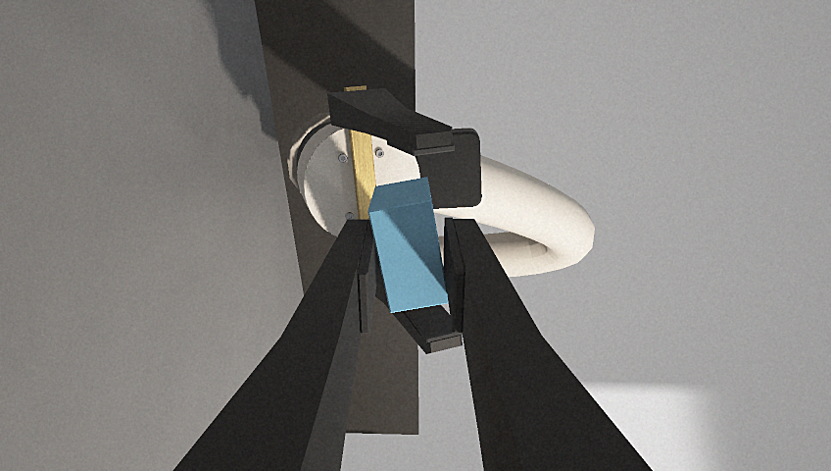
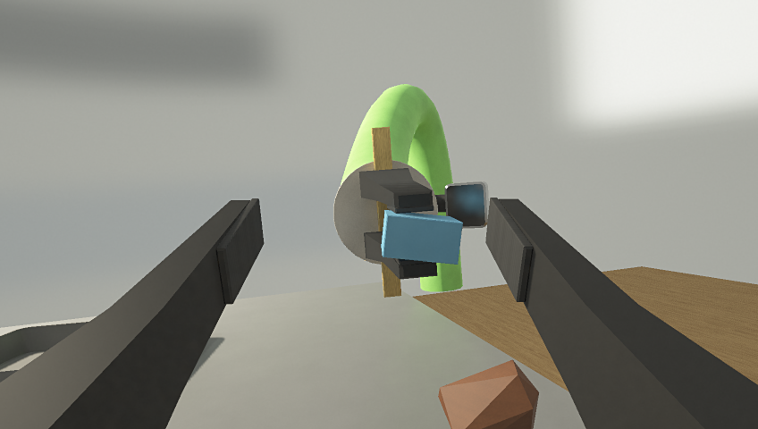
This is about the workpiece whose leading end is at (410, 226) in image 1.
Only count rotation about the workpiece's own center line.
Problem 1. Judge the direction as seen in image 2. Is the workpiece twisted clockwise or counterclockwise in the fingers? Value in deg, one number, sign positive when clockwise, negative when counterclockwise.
10

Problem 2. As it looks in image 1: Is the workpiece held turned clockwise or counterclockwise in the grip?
counterclockwise

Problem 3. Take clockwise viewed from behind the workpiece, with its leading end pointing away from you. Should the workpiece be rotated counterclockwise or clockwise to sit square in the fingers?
clockwise
